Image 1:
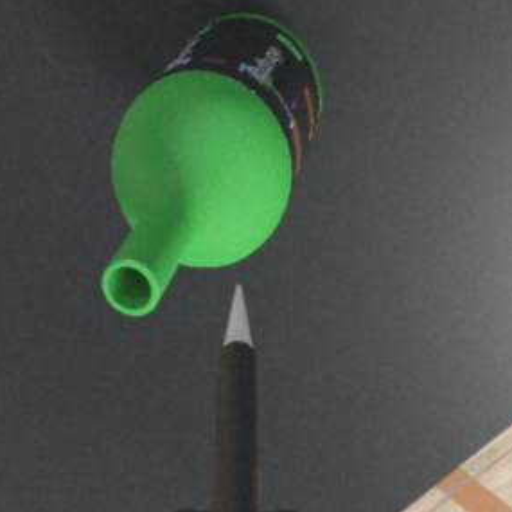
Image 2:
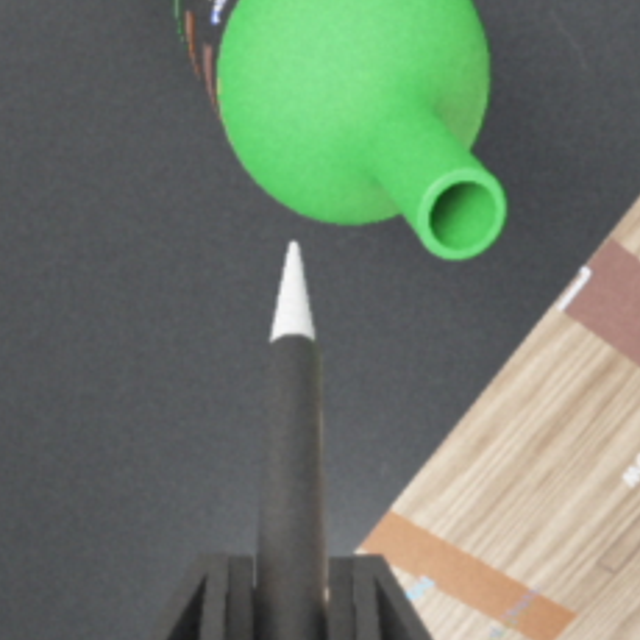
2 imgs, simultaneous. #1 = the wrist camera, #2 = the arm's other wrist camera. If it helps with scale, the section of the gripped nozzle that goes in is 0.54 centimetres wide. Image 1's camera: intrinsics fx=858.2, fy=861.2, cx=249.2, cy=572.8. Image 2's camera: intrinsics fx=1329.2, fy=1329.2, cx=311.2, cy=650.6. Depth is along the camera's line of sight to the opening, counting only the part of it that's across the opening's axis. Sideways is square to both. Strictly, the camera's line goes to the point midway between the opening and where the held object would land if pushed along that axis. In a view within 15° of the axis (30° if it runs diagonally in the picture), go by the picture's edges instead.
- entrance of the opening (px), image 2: (462, 215)
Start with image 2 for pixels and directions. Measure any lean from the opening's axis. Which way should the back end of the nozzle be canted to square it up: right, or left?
It should be canted right.
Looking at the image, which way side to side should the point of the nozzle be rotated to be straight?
Left
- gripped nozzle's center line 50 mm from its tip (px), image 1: (237, 417)
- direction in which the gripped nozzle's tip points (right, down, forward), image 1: [-0.01, -0.66, 0.76]
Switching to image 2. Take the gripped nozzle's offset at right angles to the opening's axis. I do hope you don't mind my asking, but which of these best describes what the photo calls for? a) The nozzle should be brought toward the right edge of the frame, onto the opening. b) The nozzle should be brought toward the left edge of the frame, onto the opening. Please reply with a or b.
a
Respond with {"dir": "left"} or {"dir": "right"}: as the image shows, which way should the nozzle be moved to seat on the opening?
{"dir": "right"}
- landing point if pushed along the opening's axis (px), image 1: (238, 287)
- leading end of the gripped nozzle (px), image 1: (238, 287)
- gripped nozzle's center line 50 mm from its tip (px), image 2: (291, 451)
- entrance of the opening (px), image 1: (129, 288)
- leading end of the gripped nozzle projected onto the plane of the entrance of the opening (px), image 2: (293, 245)
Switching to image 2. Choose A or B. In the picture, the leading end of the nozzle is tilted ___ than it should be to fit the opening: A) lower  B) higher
B
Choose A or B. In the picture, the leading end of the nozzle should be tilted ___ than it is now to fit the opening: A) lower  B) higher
A
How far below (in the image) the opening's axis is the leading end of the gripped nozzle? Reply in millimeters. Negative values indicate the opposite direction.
2.4
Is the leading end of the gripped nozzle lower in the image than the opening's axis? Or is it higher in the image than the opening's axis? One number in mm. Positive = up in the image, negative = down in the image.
-2.4
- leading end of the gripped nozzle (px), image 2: (294, 246)
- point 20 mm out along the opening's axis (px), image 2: (508, 272)
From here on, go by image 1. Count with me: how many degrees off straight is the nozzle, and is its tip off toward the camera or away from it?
8 degrees, away from the camera.
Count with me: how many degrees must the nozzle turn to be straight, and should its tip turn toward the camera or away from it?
8 degrees, toward the camera.
